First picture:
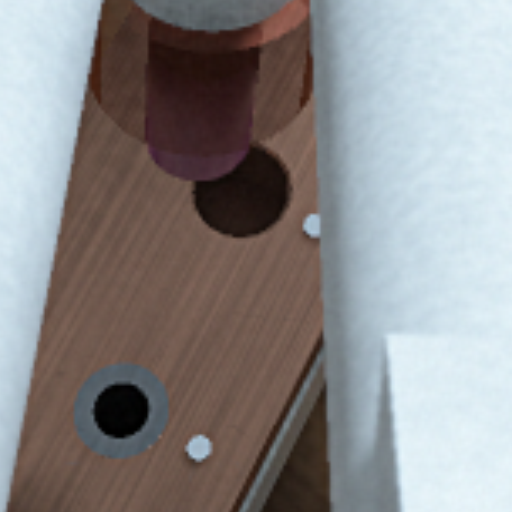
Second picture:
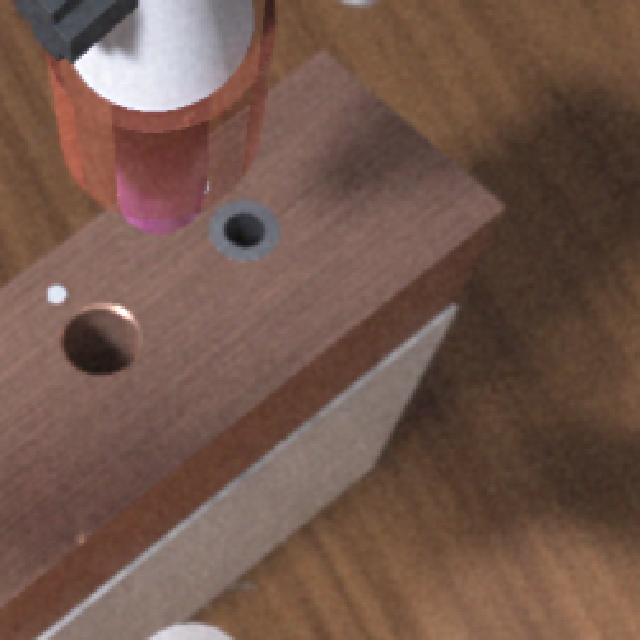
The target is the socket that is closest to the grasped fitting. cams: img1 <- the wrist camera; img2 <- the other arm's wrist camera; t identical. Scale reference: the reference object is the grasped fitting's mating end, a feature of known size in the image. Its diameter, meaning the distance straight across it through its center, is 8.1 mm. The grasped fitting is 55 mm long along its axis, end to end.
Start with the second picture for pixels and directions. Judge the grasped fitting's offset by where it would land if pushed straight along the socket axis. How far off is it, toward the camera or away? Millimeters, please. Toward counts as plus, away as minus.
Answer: -1 mm

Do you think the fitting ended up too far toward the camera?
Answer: No

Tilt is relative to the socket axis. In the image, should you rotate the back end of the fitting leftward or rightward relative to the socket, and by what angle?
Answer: Rightward, 5°

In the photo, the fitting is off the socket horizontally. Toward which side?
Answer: The right side

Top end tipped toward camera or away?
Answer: toward

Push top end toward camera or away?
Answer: away
